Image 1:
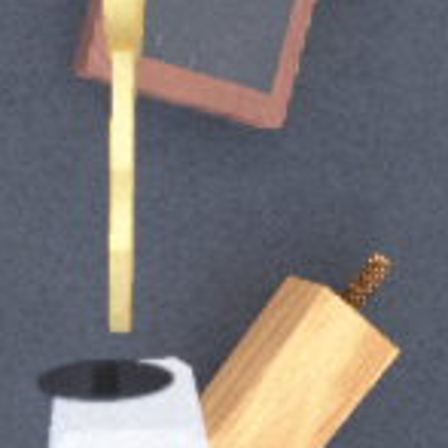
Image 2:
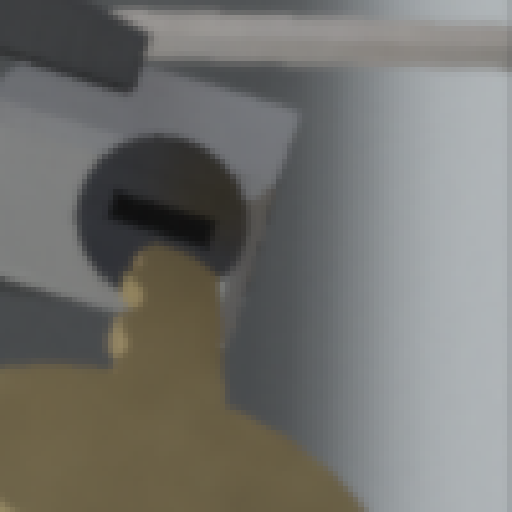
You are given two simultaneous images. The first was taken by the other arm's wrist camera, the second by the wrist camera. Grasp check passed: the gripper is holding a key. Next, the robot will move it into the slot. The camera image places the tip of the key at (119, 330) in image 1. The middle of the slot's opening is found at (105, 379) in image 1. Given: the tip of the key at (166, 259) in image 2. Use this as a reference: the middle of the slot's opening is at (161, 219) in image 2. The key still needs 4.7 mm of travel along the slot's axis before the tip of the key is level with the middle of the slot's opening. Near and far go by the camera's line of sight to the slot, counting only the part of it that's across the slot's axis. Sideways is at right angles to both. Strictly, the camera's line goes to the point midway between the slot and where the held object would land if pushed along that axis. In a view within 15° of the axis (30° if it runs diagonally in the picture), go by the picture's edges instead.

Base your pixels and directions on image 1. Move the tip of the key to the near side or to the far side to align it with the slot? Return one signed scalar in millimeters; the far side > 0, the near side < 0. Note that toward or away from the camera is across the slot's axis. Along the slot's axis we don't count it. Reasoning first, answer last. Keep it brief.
Image 1: leading end at (119, 330), slot at (105, 379)
Image 2: leading end at (166, 259), slot at (161, 219)
Let g be the gap along the axis, d the offset away from image 1's camera, and s the offset to the right in image 1
s ≈ 1.6 mm
In image 1 it looks 4.9 mm out along the axis: 0.95 g + 0.3 d = 4.9
In image 2 it looks 1.8 mm across the axis (right is positive): 0.98 d + 0.2 s = 1.8
Solving: g = 4.7 mm, d = 1.5 mm
Answer: -1.5

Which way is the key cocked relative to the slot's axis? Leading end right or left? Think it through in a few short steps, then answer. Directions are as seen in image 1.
Leading end at (119, 330)
30 mm back along its center line: (124, 31)
If it were straight, that would be at (109, 30)
The difference has a component of 15.3 px right
At about 10.15 px/mm, that's 15.3 / 10.15 = 1.5 mm
Its tail end leans asin(1.5 / 30) = 3° that way, so its leading end points left
Answer: Left

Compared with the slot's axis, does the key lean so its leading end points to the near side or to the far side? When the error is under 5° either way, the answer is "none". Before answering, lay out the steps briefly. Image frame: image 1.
If it were straight, the key would be seen about 74° from end-on
It's seen about 82° from end-on
Its tail end leans 82 - 74 = 8° to the far side, so its leading end points to the near side
Answer: Near side

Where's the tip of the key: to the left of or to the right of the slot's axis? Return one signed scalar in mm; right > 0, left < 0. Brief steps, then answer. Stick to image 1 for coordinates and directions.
Leading end at (119, 330), slot at (105, 379)
Gap along the axis ≈ 4.7 mm
Pushed straight in, it lands at (121, 374)
Its miss has a component of 15.9 px right
Scale that way ≈ 9.91 px/mm
Offset = 15.9 / 9.91 = 1.6 mm
Answer: +1.6

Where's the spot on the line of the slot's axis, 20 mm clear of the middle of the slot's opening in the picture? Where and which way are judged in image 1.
(98, 183)

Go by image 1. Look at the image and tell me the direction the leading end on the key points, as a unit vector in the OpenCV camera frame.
[-0.02, 1.00, 0.04]

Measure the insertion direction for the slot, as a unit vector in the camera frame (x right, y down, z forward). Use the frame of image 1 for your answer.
[0.03, 0.98, 0.18]

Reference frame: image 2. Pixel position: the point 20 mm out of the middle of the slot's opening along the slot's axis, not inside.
(124, 290)

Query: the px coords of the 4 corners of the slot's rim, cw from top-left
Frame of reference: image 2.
(114, 188), (217, 220), (208, 250), (105, 218)

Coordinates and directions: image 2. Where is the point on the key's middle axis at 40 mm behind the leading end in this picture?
(161, 492)

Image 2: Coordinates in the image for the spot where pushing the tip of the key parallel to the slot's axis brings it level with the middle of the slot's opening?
(174, 243)

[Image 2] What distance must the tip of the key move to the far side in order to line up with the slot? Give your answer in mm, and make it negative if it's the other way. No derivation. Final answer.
-1.3

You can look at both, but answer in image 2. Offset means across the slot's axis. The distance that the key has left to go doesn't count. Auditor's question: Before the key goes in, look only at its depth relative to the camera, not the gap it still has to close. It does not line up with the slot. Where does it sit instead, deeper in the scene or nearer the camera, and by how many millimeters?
Deeper in the scene, 1.3 mm
